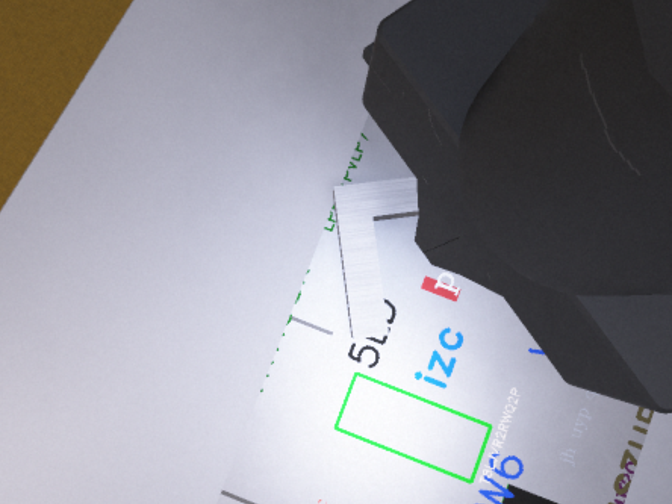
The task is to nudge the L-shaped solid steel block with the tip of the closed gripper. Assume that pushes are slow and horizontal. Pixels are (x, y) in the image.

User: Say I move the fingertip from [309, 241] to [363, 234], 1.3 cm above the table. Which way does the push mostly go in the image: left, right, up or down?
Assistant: right

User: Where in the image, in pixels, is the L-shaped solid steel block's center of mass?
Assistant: [387, 232]

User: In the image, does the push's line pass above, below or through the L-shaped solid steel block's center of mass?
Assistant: Through it

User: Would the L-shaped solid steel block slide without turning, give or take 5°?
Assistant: Yes
